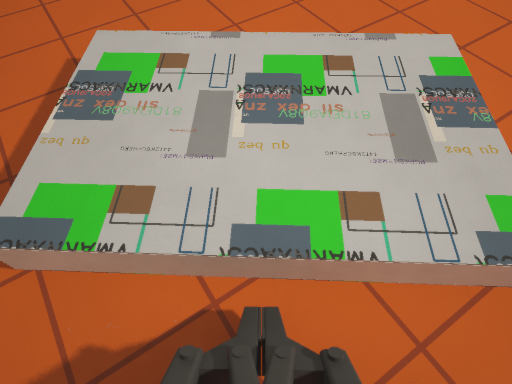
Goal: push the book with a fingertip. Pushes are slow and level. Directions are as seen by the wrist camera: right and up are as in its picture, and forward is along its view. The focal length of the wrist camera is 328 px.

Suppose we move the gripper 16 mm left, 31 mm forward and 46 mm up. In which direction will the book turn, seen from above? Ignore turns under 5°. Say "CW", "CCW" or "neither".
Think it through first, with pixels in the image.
The push goes from (261, 324) to (225, 198).
In the image, it goes mostly up.
The center of mass is at (267, 133).
The push's line passes left of the center of mass.
Pushing up, left of the center of mass, turns it clockwise.
Answer: CW
